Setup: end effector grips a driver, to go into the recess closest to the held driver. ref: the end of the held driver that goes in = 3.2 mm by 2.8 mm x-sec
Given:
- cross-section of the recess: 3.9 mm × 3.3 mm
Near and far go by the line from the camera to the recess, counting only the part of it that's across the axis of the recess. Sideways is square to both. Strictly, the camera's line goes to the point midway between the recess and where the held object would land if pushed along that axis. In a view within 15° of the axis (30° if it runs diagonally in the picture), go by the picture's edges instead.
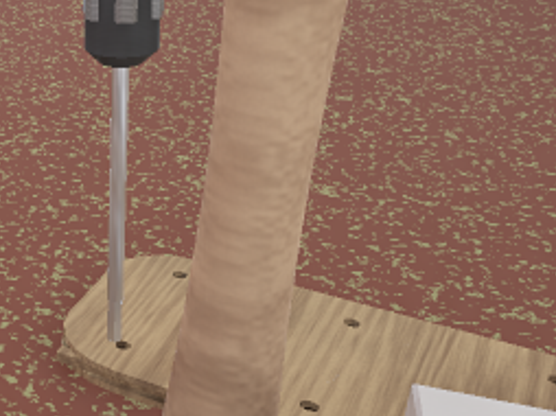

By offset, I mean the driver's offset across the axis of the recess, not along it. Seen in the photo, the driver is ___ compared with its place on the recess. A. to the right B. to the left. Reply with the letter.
B

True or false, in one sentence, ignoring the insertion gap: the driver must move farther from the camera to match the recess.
True, it must move farther from the camera.

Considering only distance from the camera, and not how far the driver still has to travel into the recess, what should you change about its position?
Move it farther from the camera

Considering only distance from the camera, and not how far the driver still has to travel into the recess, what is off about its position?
It is too close to the camera

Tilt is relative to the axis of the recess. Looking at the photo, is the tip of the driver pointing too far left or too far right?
It's pointing too far right.

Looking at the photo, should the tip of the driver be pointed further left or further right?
It should be pointed further left.
